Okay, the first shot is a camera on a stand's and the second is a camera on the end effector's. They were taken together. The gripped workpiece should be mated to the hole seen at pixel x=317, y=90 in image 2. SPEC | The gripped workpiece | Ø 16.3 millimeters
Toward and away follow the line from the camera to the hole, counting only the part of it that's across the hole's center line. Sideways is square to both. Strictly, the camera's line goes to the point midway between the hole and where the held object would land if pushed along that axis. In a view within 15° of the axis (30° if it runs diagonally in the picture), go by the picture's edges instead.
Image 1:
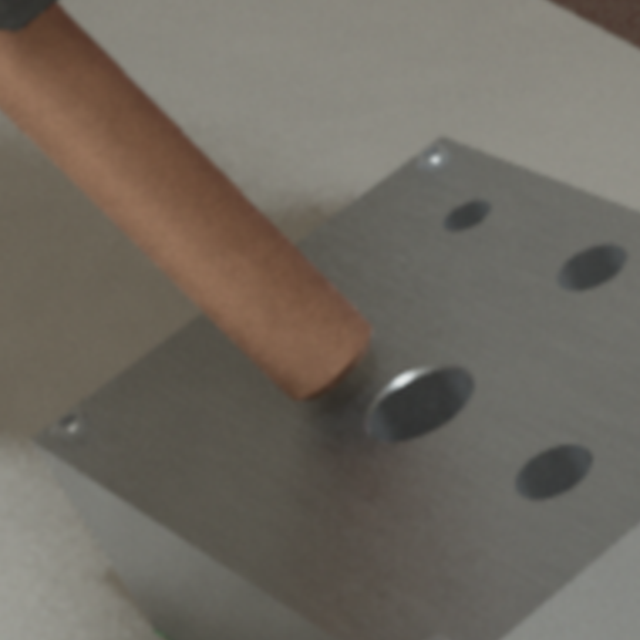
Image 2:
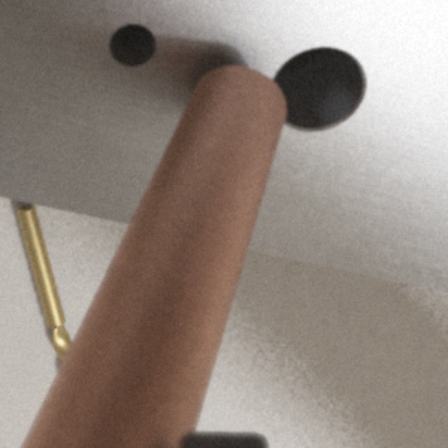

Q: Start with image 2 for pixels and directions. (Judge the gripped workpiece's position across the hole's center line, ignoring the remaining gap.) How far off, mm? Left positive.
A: 13 mm
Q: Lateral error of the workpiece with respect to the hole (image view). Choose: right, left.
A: Left
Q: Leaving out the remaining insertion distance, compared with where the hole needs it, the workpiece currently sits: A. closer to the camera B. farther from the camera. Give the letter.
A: A
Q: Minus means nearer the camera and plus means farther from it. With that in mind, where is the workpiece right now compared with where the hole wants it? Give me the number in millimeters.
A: -7 mm
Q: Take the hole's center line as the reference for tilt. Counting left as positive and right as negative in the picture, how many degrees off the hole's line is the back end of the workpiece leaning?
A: 20°
